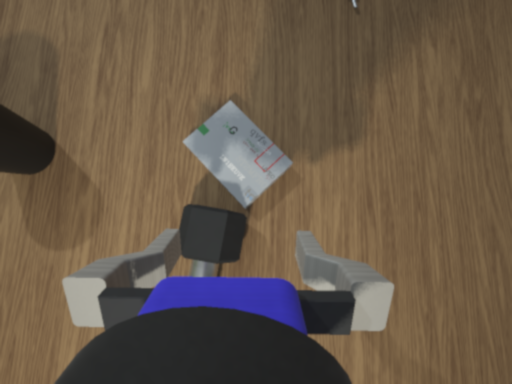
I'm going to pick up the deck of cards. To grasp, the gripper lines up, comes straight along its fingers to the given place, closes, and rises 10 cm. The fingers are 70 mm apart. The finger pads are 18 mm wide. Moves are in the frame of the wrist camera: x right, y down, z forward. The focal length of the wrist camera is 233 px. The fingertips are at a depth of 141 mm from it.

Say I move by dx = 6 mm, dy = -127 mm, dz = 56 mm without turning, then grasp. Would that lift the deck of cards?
No.
